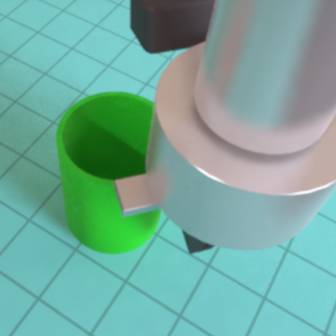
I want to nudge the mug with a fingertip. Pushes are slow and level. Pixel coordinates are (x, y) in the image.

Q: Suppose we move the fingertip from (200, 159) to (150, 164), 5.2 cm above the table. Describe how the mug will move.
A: It slides along with almost no turn.
